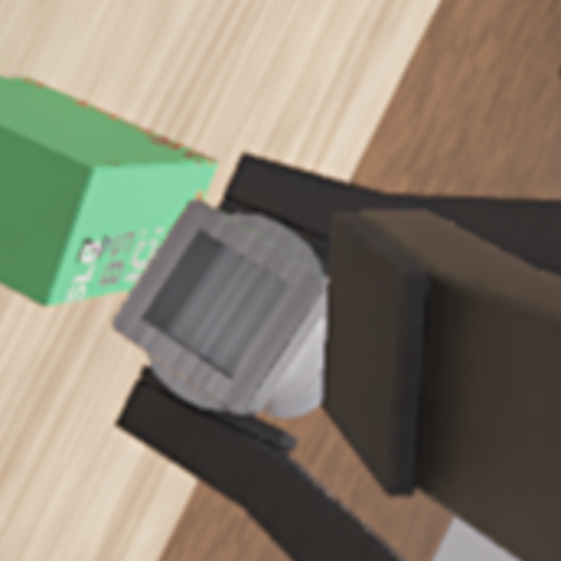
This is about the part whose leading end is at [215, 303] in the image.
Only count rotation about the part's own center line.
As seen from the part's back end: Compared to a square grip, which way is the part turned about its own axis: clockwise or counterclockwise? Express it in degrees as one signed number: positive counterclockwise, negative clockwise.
8.8
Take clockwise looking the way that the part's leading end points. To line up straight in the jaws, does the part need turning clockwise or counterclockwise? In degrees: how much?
clockwise, 8.8 deg
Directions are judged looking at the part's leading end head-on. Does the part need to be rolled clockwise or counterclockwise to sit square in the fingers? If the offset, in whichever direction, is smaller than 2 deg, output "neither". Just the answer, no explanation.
counterclockwise
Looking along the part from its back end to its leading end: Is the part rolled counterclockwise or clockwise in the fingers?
counterclockwise
